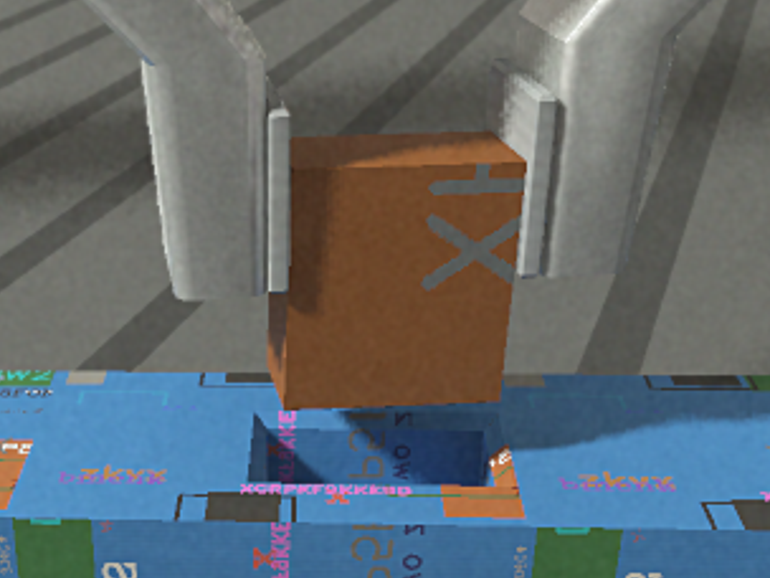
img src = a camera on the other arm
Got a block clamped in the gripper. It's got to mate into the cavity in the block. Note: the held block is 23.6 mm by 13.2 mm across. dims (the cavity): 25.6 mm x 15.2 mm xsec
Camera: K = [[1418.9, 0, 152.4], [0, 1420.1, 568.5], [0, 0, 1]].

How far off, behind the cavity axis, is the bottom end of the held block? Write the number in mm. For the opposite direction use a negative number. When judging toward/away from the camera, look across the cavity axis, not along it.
0.7
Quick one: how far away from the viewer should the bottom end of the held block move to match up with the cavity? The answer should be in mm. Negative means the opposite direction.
-0.7
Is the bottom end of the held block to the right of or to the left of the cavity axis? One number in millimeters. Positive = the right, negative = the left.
0.0
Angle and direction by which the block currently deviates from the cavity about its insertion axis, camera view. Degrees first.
10° counterclockwise
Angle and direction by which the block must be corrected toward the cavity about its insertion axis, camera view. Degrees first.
10° clockwise
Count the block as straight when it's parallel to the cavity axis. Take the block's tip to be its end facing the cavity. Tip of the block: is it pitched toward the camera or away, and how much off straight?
Toward, 2°
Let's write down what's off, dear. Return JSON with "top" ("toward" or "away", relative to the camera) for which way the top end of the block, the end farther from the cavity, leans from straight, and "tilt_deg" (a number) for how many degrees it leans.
{"top": "away", "tilt_deg": 2}
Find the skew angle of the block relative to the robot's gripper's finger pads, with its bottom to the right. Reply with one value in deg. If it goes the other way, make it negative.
-2
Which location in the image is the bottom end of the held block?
[379, 383]
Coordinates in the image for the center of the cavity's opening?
[376, 446]
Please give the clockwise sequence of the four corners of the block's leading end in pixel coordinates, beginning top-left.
[266, 365], [467, 357], [499, 402], [283, 410]
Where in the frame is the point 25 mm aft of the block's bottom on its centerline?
[395, 157]
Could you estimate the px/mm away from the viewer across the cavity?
4.0
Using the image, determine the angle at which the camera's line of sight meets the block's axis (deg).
68°
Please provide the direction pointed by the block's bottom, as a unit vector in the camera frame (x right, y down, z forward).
[0.01, 0.87, 0.50]
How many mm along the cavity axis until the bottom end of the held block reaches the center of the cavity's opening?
7.6 mm
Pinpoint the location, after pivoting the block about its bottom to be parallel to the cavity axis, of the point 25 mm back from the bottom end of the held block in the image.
[389, 159]
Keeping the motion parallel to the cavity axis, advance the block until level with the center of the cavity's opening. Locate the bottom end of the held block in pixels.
[376, 443]
